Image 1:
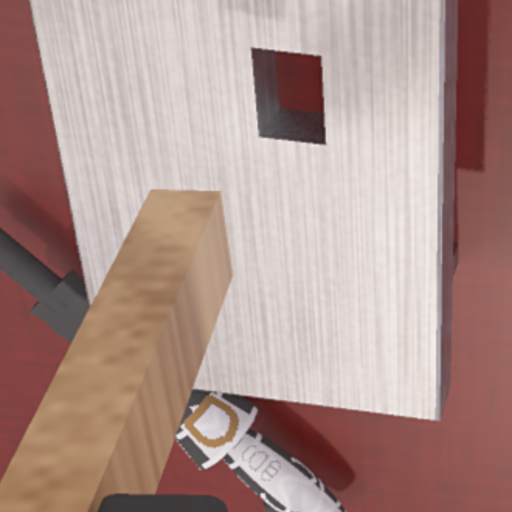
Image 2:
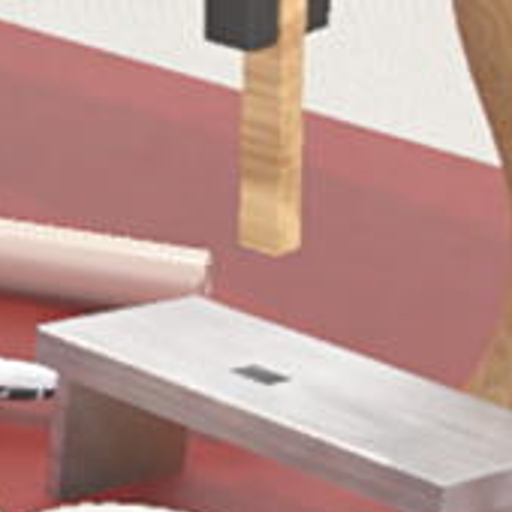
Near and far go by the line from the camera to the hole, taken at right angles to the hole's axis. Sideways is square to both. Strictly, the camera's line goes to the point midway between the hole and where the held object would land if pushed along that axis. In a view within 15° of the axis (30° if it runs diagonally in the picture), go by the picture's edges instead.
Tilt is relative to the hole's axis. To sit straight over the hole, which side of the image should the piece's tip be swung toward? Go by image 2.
Left
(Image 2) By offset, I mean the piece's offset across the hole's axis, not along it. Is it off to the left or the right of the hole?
left
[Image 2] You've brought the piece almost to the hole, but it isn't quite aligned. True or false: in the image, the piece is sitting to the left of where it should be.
True
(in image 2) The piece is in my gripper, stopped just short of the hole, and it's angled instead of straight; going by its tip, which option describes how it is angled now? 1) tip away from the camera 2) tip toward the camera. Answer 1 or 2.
1
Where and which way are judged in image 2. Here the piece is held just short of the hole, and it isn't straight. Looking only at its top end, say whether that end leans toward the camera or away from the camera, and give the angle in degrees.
Toward the camera, 6.2°
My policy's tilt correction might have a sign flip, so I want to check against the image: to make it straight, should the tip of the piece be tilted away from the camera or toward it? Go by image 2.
The tip should be tilted toward the camera.
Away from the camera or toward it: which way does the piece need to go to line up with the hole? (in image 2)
toward
